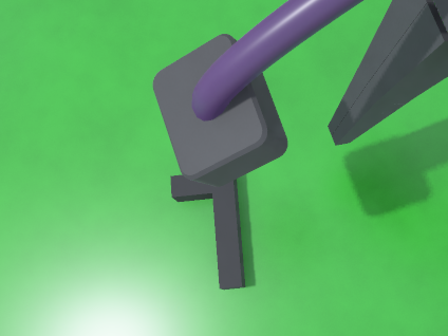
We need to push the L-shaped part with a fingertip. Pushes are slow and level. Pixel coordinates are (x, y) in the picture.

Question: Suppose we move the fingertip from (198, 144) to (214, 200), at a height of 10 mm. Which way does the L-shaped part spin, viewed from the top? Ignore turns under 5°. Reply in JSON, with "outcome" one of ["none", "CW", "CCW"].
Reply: {"outcome": "none"}

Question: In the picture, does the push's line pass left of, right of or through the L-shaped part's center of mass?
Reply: Through it

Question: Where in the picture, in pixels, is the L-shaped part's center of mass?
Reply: (219, 218)
